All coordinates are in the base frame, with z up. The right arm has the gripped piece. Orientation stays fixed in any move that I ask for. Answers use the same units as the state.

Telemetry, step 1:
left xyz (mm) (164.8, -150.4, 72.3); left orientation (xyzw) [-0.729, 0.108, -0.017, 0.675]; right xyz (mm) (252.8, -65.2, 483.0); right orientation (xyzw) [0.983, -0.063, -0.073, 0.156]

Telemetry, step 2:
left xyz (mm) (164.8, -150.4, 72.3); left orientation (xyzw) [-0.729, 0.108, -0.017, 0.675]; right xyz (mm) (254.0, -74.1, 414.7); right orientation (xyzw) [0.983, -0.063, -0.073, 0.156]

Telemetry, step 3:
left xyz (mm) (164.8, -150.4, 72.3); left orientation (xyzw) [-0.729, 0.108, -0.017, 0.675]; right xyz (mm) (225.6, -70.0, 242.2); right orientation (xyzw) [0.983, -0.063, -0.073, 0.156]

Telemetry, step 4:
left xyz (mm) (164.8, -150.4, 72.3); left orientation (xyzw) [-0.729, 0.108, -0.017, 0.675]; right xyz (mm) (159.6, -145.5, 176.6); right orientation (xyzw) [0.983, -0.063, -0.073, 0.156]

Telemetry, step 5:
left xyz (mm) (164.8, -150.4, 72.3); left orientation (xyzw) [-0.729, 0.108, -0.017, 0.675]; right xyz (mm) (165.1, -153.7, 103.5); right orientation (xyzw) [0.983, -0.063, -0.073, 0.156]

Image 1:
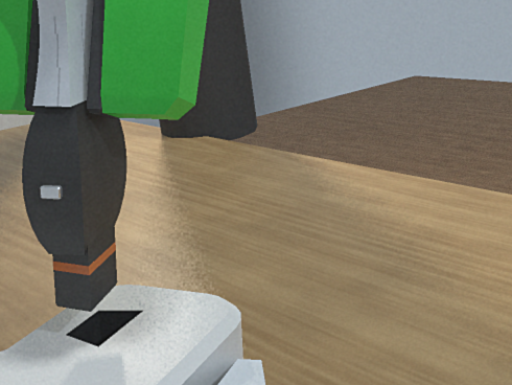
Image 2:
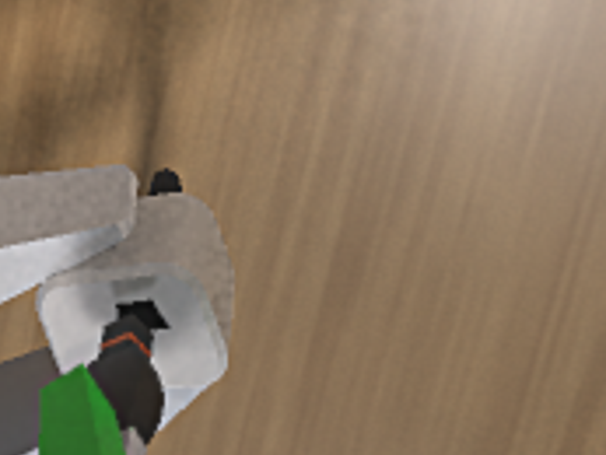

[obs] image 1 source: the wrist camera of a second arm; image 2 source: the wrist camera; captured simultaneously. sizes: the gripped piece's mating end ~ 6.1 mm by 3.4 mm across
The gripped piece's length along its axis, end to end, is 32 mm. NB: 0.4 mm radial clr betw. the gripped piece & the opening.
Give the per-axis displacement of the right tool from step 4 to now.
(5.5, -8.2, -73.1)
